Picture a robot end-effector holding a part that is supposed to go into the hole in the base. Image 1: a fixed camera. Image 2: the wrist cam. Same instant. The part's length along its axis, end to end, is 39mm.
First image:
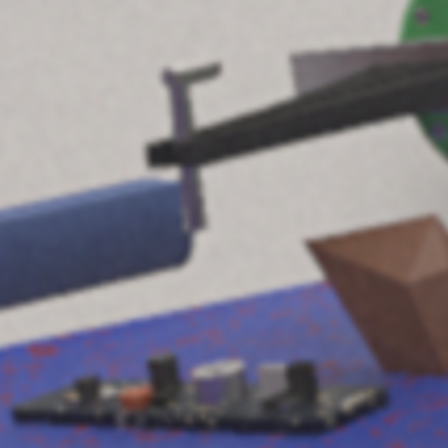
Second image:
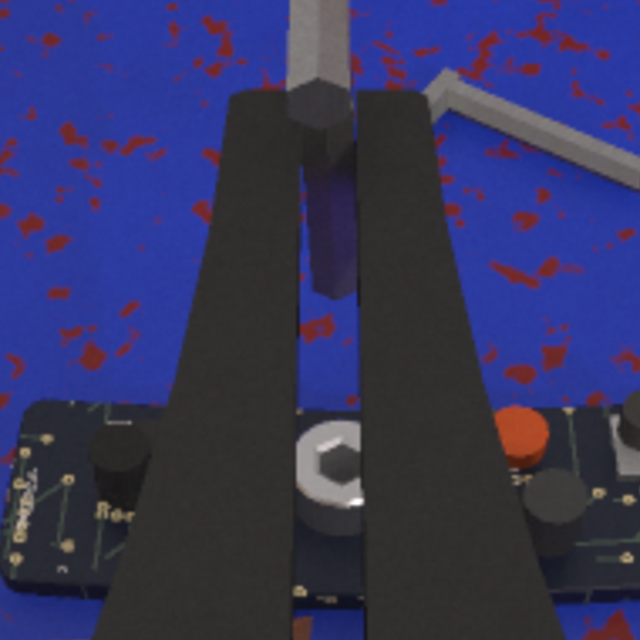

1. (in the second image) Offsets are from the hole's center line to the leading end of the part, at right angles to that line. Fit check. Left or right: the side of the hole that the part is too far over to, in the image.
Left
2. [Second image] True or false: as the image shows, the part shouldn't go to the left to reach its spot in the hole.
True
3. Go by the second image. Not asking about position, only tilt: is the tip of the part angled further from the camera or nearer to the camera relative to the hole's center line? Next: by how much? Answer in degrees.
Nearer, 0.1 degrees
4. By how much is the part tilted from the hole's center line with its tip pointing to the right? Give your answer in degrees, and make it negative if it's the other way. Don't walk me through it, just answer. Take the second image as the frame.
2.3
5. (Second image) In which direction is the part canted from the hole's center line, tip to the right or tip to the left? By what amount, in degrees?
Right, 2.3 degrees
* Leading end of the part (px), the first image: (196, 230)
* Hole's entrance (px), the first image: (217, 367)
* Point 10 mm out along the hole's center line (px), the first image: (211, 326)
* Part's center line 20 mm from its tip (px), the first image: (185, 146)
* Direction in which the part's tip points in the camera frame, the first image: [0.11, 0.99, 0.10]
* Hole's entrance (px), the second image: (341, 460)
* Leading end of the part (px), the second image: (336, 282)
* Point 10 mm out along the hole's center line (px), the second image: (342, 414)
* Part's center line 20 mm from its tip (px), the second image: (328, 141)
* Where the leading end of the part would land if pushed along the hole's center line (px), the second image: (335, 456)
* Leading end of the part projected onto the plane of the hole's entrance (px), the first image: (218, 368)
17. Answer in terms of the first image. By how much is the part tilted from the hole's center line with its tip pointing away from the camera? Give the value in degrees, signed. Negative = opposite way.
1.7
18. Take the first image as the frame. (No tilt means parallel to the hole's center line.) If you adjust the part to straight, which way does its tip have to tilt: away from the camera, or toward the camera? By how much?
Toward the camera, 1.7 degrees
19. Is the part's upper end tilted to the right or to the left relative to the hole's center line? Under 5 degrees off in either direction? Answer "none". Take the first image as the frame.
none
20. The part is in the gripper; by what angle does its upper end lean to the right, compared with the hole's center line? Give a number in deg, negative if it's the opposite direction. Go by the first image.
1.6
